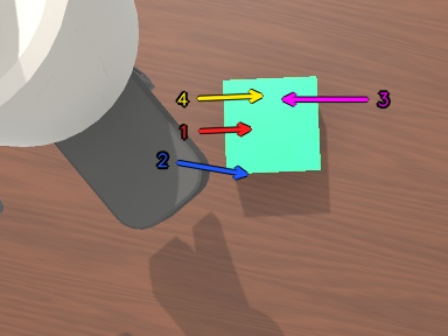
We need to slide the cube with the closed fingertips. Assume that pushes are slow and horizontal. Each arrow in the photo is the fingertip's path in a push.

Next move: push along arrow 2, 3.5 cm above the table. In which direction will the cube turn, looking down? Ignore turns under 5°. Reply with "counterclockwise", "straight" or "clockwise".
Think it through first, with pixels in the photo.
The push goes from [178, 162] to [245, 174].
In the photo, it goes mostly right.
The center of mass is at [271, 127].
The push's line passes below the center of mass.
Pushing right, below the center of mass, turns it counterclockwise.
Answer: counterclockwise
